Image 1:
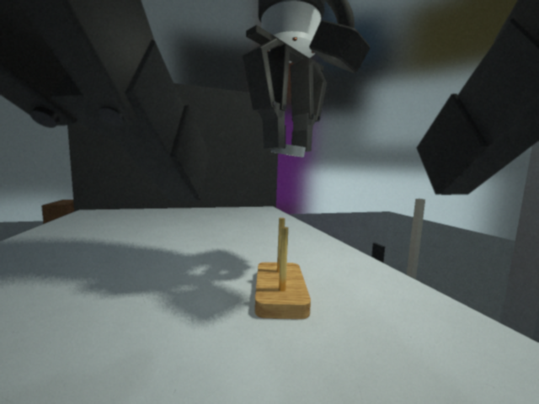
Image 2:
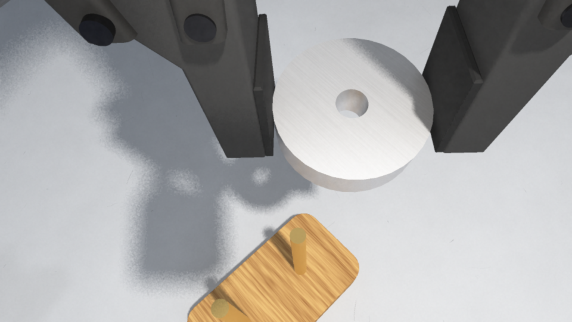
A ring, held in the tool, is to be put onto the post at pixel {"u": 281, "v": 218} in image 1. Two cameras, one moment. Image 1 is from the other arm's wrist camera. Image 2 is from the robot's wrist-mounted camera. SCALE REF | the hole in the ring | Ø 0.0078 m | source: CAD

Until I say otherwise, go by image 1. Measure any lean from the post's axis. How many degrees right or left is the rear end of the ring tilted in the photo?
7° right.
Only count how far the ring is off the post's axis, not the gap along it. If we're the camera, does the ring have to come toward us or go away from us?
toward us
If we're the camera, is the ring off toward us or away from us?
away from us
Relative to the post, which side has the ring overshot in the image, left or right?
Right
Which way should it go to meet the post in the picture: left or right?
Left
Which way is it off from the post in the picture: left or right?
Right
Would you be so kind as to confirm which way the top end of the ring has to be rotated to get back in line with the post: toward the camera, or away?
Away
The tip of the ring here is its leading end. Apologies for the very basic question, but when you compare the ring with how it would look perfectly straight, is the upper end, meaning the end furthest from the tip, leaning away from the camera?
No
